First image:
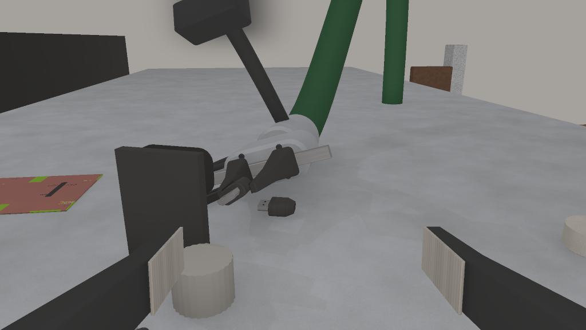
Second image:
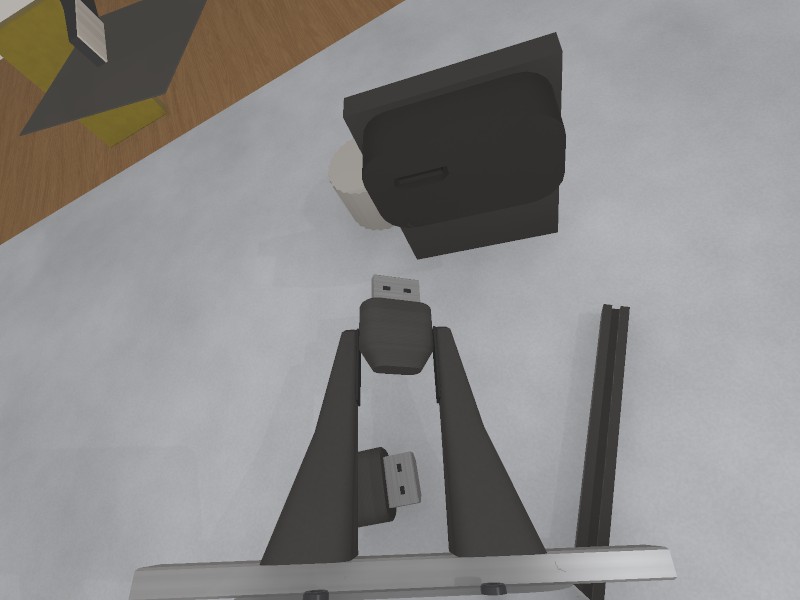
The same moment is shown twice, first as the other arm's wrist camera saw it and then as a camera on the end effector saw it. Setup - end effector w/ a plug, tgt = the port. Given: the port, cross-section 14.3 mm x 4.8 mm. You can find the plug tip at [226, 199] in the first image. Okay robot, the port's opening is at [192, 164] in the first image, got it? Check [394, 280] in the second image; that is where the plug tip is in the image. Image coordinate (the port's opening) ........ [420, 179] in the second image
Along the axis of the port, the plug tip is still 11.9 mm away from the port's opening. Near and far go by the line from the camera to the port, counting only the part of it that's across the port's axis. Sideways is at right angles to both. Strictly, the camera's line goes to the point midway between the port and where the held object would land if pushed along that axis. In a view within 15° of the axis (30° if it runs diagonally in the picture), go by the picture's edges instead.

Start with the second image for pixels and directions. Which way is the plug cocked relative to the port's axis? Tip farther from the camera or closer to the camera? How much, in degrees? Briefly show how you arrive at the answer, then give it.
Tip at [394, 280]
20 mm back along its center line: [396, 342]
If it were straight, that would be at [395, 342]
The difference has a component of 0.1 px closer to the camera
At about 1.35 px/mm, that's 0.1 / 1.35 = 0.1 mm
Its tail end leans asin(0.1 / 20) = 0° that way
Answer: 0°

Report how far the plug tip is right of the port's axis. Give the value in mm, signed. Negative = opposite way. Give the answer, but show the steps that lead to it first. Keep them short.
Tip at [394, 280], port at [420, 179]
Gap along the axis ≈ 11.9 mm
Pushed straight in, it lands at [393, 247]
Its miss has a component of 29.4 px left
Scale that way ≈ 3.54 px/mm
Offset = 29.4 / 3.54 = 8.3 mm
Answer: -8.3

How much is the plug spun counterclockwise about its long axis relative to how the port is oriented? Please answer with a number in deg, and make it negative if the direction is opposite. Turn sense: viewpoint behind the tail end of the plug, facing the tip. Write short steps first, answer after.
Across its tip, its midline runs from [371, 277] to [416, 283]
Matched to the port, that would run from [372, 284] to [416, 276]
So it's rolled about 35° clockwise
Answer: -35

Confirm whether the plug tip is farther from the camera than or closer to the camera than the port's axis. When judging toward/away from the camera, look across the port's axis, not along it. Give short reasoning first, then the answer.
The second image: tip at [394, 280], port at [420, 179]
The first image: tip at [226, 199], port at [192, 164]
Let g be the gap along the axis, d the offset away from the second image's camera, and s the offset to the right in the second image
s ≈ -8.3 mm
In the second image it looks 28.5 mm out along the axis: 0.73 g + 0.69 d + 0.04 s = 28.5
In the first image it looks 30.4 mm across the axis (down is positive): 0.96 d - 0.26 s = 30.4
Solving: g = 11.7 mm, d = 29.4 mm
Answer: farther

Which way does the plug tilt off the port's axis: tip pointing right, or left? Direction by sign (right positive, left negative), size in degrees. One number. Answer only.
-1
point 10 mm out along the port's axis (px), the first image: [199, 160]
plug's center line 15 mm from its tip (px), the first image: [235, 191]
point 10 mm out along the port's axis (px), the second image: [422, 210]
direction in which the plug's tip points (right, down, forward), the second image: [-0.04, -0.88, 0.47]
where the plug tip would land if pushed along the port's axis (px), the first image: [218, 206]

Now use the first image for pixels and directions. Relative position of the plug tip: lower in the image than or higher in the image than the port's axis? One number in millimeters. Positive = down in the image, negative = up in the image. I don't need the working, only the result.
30.3
